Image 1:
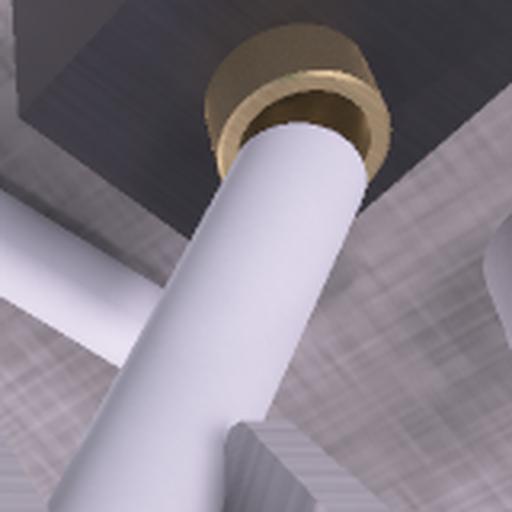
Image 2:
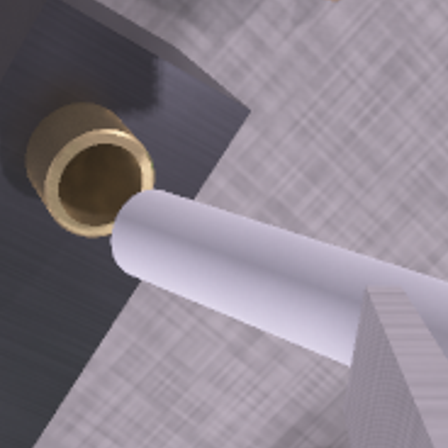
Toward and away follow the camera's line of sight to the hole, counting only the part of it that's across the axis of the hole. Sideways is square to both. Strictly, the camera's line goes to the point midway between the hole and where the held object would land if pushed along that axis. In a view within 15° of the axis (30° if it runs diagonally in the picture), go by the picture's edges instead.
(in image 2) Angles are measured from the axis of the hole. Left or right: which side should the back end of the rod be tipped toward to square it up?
Left
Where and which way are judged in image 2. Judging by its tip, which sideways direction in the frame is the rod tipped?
Left
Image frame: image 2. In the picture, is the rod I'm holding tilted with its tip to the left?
Yes
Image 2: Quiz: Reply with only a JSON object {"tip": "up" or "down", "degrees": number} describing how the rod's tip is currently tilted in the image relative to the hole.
{"tip": "down", "degrees": 7}
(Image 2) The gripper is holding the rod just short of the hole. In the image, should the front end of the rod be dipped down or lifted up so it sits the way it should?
up
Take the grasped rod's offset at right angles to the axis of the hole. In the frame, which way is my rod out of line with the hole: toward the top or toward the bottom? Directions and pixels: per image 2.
bottom
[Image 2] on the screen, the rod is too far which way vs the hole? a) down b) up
a
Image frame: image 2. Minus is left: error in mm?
2.3 mm
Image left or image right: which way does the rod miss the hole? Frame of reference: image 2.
Image right
